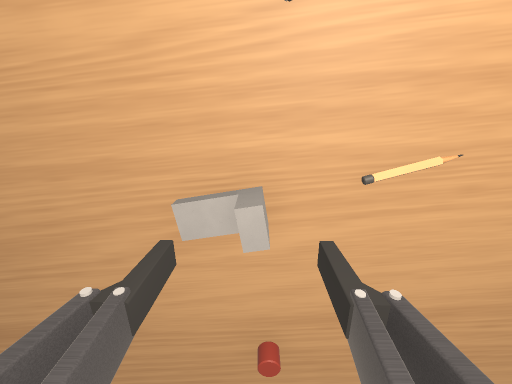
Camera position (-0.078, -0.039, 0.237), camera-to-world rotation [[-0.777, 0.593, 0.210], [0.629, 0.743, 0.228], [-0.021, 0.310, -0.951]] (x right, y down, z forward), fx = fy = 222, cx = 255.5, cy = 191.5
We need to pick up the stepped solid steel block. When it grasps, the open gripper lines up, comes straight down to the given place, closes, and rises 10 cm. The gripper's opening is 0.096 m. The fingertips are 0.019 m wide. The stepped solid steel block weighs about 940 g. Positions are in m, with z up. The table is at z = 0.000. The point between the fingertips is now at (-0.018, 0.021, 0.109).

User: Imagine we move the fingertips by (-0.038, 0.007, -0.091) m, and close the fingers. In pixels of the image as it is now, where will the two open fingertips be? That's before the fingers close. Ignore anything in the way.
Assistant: (237, 187) and (331, 187)

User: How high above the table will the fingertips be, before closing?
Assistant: 0.018 m

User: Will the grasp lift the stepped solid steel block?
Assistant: No.

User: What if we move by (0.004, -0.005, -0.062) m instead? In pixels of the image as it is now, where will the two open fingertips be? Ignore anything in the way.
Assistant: (191, 213) and (294, 213)

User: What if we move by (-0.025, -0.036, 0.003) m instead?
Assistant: (158, 192) and (319, 192)
